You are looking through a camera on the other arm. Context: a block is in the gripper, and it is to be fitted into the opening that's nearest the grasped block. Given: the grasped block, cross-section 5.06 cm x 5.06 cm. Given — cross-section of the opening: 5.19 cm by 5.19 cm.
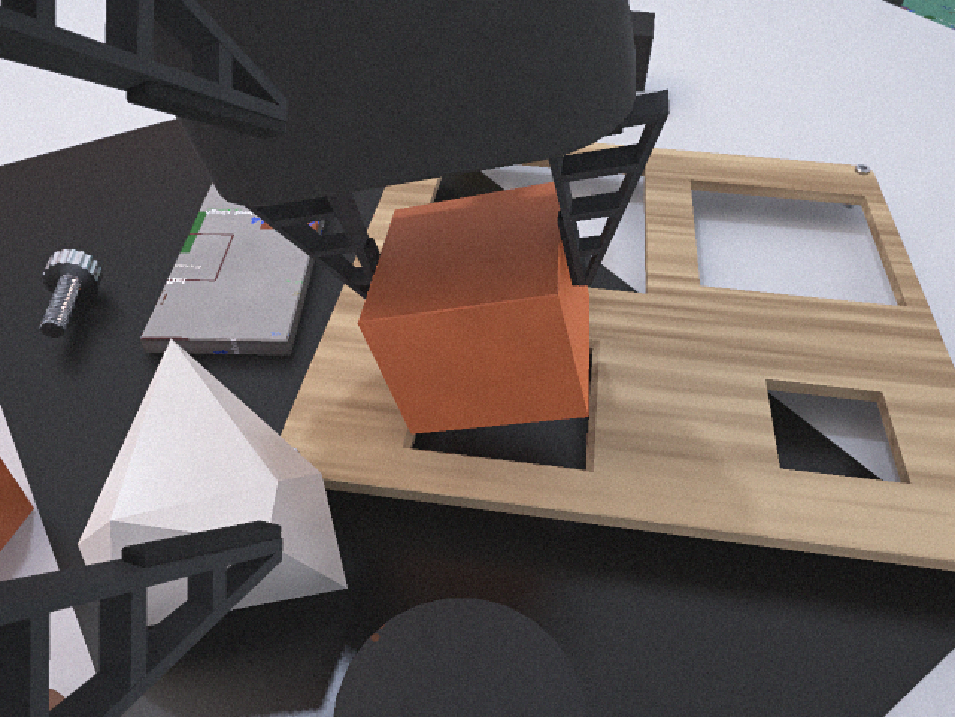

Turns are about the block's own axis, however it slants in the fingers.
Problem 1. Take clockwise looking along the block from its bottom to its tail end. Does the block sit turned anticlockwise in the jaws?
no

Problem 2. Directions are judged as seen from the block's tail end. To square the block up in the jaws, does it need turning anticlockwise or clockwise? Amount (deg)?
2° clockwise

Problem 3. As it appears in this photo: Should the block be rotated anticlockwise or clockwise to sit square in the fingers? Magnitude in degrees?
2° clockwise

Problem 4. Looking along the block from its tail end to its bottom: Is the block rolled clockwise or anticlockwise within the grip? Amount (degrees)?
2° anticlockwise
